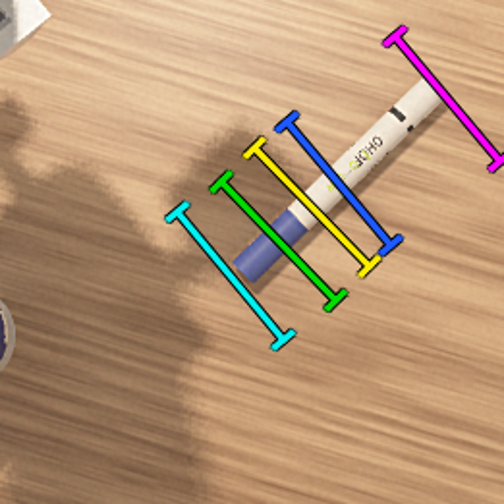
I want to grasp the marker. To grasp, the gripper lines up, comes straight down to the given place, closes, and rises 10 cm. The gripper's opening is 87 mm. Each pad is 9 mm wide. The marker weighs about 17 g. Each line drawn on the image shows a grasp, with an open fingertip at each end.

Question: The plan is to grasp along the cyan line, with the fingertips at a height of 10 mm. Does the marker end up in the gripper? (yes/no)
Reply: no
